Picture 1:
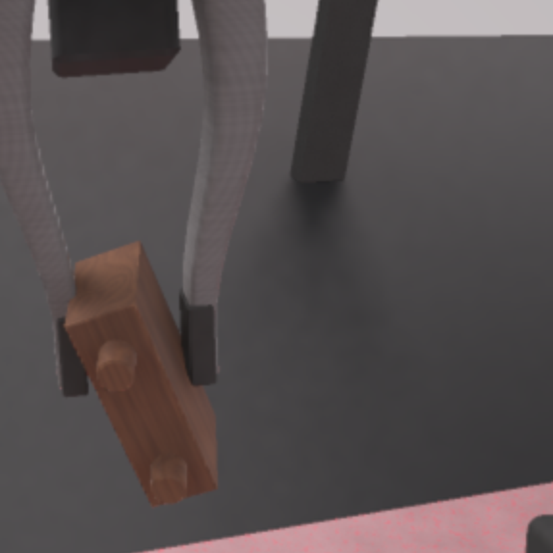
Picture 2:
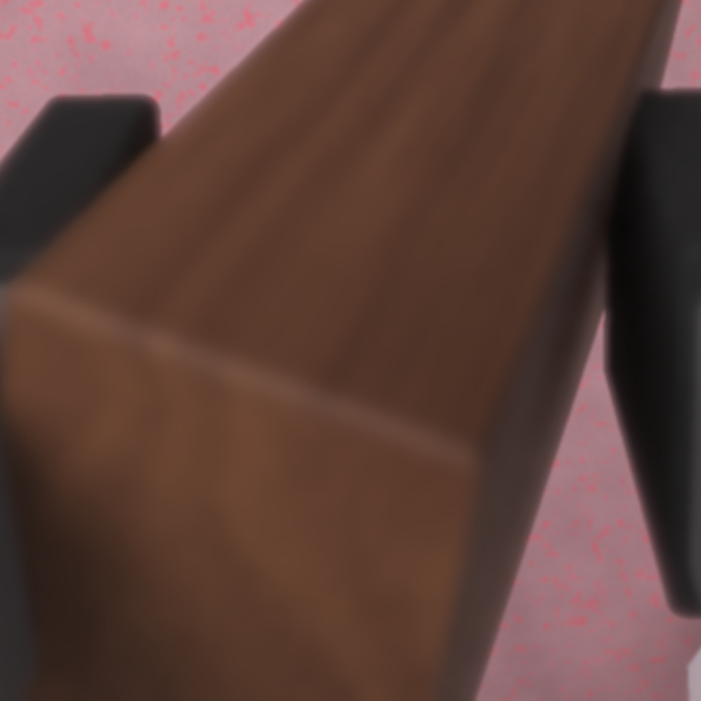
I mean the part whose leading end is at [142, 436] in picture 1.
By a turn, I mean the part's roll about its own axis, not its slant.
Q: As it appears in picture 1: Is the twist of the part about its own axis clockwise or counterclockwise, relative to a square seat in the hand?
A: Counterclockwise
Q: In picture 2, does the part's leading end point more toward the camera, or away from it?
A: Away
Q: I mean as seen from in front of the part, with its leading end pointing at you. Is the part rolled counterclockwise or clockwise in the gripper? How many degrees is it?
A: 19.4 deg counterclockwise
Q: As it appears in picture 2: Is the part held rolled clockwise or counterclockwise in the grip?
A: Clockwise
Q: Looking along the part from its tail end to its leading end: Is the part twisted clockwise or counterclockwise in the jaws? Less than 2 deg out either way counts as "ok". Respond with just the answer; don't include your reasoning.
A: Clockwise
